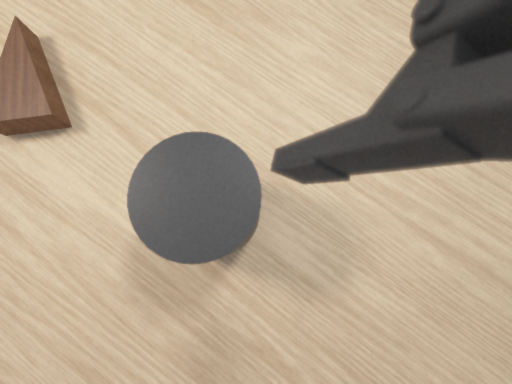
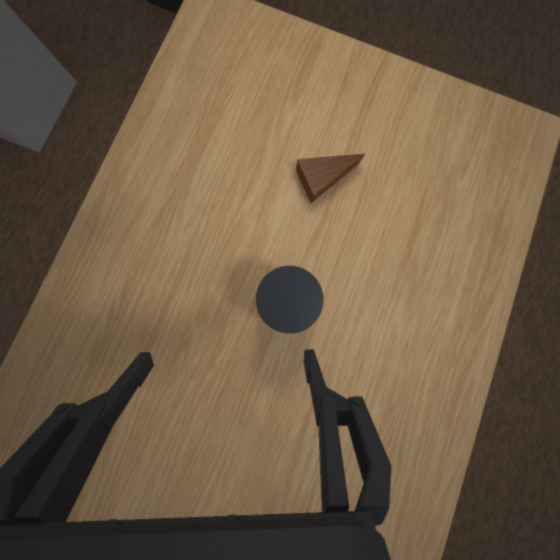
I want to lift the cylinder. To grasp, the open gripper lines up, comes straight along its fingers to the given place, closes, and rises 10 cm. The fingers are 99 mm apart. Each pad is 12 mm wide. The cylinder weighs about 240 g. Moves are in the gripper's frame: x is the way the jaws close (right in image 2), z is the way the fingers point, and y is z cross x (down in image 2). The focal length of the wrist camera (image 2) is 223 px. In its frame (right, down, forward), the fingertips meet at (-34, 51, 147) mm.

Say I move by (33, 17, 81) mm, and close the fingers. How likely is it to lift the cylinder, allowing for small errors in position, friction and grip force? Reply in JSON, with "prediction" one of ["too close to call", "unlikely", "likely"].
{"prediction": "likely"}
